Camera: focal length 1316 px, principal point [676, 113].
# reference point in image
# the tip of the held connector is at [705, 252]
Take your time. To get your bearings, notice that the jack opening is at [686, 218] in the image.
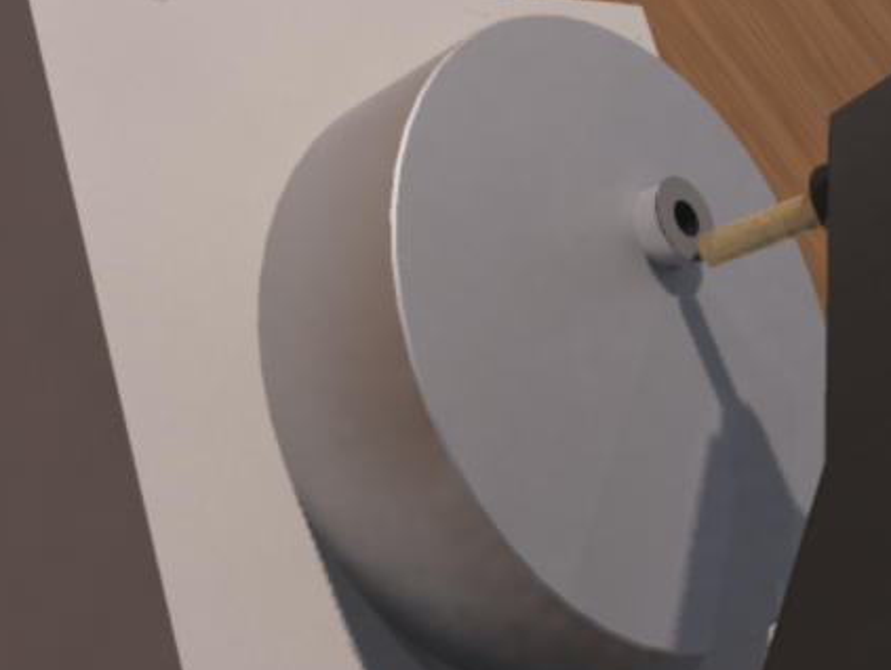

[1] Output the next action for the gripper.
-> Tilt the held connector's tail end 2° further from the camera, pivoting on its tip. Shift the held connector 4.5 mm toward the top of the picture and 1.1 mm further from the camera. Then push it straight in.
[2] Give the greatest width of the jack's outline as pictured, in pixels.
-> 40
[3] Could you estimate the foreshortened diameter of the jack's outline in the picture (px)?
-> 22
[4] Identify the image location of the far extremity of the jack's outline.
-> [696, 214]
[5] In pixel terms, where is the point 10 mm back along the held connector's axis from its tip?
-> [774, 225]
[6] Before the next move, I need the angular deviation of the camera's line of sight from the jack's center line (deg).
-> 56
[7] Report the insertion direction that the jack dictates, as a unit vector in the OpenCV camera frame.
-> [-0.76, 0.39, 0.53]
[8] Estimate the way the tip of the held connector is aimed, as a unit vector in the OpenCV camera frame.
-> [-0.75, 0.36, 0.56]
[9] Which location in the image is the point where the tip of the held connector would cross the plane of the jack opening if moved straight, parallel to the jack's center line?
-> [696, 256]
